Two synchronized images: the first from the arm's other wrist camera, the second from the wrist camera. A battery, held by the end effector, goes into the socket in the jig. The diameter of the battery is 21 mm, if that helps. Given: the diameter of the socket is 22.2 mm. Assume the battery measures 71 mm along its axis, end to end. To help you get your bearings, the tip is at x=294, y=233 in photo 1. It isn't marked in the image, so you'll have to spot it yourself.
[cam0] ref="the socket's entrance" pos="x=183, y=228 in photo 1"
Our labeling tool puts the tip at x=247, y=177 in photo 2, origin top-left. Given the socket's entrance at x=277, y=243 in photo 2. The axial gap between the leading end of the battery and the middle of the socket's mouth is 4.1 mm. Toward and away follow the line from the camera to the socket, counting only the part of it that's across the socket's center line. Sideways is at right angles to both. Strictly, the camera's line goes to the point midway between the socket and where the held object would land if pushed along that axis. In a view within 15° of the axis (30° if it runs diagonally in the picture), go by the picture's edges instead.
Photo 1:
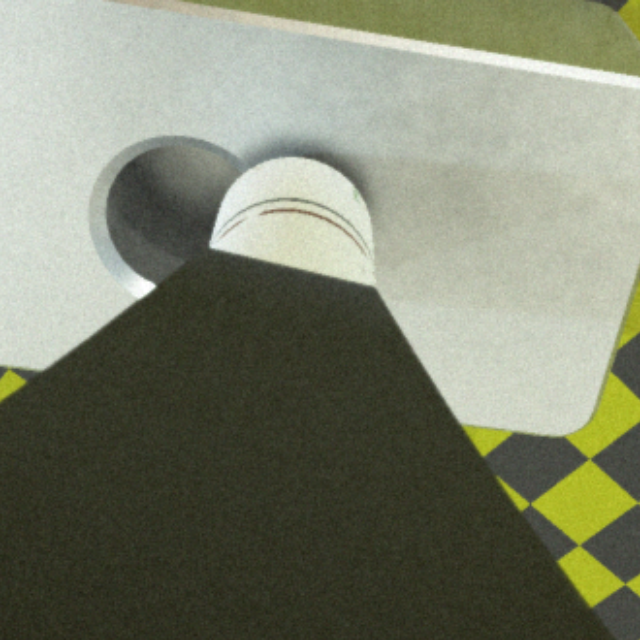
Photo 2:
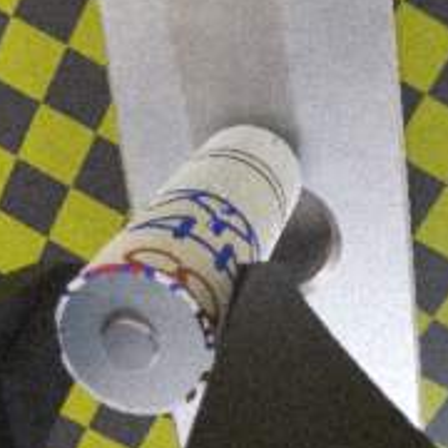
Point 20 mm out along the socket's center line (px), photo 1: x=160, y=292
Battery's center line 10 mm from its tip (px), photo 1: x=292, y=260
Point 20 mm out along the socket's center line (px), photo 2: x=265, y=283
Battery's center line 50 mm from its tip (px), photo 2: x=175, y=279
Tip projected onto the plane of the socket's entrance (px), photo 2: x=250, y=171
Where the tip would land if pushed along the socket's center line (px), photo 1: x=296, y=221

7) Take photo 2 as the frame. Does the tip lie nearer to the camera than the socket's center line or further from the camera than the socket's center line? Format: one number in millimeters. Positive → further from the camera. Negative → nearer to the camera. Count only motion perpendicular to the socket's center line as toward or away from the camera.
-12.4

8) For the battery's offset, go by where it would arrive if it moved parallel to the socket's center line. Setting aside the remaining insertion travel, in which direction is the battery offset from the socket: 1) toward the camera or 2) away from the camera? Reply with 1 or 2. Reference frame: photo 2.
1

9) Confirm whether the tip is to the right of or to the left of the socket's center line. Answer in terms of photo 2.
Left

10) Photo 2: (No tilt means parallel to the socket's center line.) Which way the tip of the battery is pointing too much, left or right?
It points too much to the right.

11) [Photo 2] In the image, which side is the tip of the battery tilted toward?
Right
